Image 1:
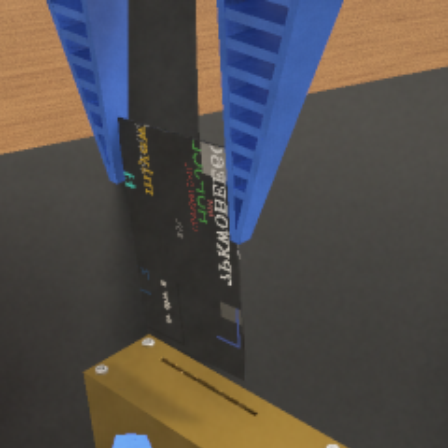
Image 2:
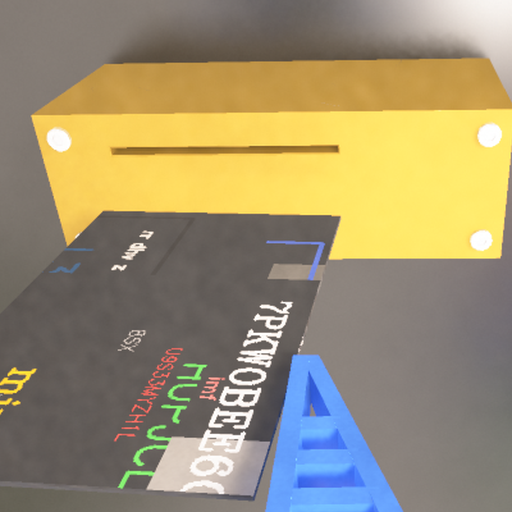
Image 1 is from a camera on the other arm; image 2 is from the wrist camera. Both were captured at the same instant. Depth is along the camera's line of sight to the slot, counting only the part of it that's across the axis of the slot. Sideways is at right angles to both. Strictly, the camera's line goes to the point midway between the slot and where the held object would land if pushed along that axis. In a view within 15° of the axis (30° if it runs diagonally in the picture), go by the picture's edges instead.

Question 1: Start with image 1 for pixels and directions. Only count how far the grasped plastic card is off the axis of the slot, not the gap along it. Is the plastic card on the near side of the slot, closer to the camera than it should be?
Yes
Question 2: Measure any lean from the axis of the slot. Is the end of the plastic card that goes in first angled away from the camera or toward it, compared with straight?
toward
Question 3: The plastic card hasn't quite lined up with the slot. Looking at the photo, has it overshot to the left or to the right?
It has overshot to the left.
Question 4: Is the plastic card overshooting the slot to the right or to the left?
left
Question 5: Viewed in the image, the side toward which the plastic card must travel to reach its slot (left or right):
Right
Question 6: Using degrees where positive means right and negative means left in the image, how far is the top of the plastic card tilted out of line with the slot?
-2.7°
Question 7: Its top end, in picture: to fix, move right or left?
right
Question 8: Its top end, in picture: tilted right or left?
left
